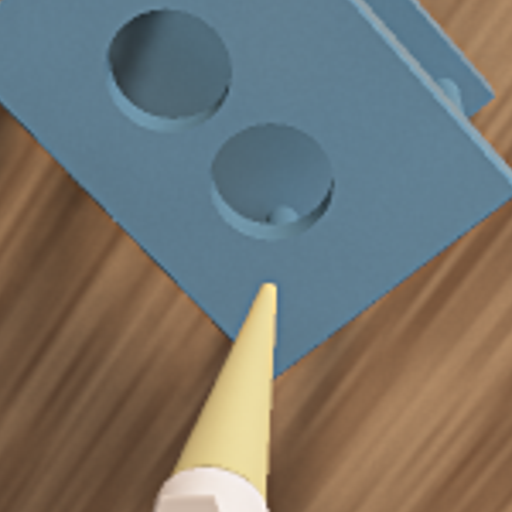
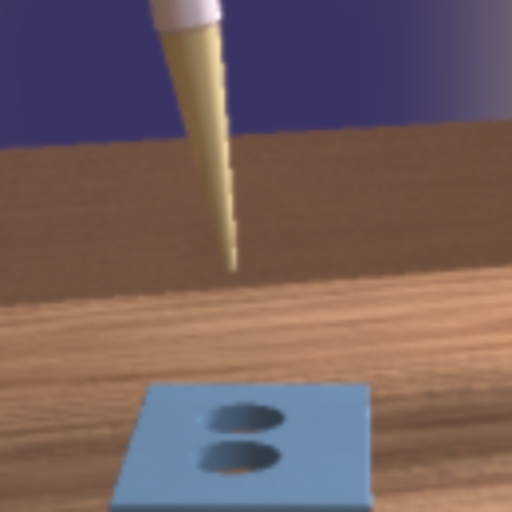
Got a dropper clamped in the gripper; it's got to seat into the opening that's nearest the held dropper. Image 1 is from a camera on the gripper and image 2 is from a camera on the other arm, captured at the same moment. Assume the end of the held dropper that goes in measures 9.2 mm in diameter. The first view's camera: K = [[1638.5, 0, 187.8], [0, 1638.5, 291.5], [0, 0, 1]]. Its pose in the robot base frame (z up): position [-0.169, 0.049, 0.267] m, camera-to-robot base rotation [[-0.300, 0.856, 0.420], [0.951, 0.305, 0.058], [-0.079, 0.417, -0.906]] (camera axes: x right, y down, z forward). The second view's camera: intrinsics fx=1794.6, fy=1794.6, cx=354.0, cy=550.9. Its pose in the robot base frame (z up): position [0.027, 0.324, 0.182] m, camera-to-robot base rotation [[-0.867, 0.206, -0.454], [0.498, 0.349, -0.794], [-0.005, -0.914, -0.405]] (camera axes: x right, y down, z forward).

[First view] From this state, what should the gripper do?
Swing the dropper's back end 5° to the right and 6° nearer to the camera, pivoting on its leading end. Then push it straight in.
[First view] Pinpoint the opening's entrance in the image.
[271, 182]
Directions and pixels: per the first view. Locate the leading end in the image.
[268, 290]
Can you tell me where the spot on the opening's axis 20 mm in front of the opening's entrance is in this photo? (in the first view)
[265, 244]
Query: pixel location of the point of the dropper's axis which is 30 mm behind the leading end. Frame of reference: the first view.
[227, 453]
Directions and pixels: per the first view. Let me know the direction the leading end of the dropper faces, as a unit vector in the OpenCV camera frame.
[0.17, -0.50, 0.85]
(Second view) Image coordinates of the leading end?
[231, 269]
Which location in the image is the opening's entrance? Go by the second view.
[235, 457]
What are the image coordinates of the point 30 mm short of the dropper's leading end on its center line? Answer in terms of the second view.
[198, 83]
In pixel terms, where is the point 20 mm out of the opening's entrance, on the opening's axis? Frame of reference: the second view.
[231, 343]
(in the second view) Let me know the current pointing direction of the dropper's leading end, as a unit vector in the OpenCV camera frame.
[0.14, 0.90, 0.41]
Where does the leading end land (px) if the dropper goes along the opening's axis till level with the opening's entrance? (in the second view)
[237, 458]
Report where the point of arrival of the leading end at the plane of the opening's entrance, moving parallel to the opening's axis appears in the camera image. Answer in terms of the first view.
[277, 183]
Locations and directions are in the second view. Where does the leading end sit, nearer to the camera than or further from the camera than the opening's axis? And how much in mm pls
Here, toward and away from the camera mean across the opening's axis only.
Nearer, 0.6 mm
